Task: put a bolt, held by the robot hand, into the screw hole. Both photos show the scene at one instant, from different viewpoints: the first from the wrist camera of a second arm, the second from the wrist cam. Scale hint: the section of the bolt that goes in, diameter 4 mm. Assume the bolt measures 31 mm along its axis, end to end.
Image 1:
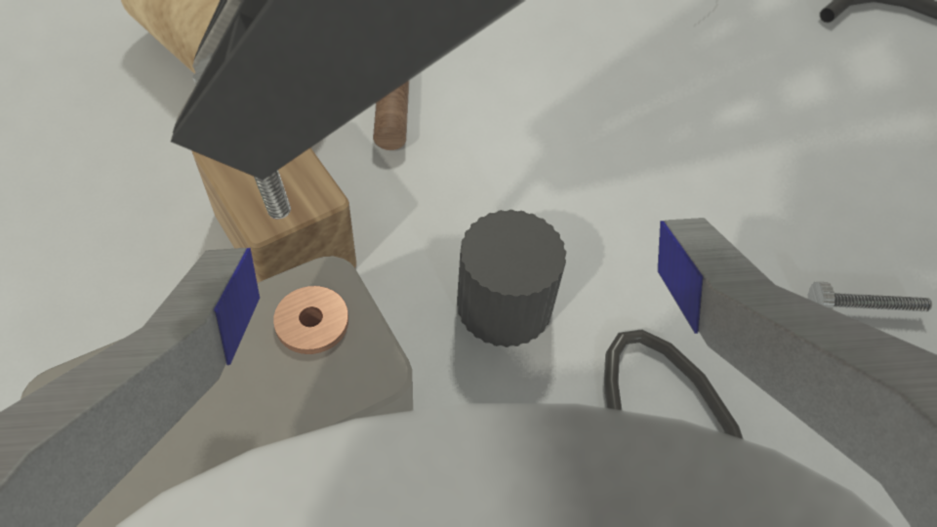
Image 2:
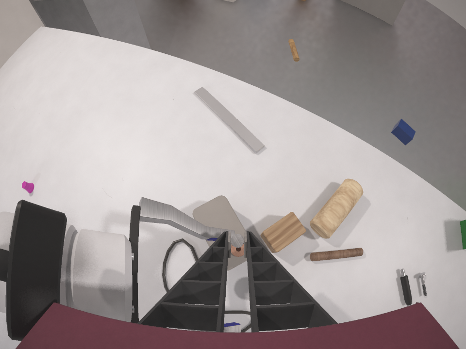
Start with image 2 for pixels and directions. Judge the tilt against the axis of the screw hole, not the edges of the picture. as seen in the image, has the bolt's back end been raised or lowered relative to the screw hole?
it's been raised.
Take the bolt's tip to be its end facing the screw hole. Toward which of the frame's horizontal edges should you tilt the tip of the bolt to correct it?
Toward the top edge
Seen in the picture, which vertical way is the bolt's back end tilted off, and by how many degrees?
Up, 4°
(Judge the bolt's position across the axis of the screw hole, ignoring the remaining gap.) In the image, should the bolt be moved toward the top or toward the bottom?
Bottom
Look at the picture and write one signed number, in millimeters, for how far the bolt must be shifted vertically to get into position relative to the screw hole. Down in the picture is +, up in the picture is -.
+1 mm
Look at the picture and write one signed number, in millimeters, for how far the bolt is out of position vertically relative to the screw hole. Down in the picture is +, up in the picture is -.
-1 mm
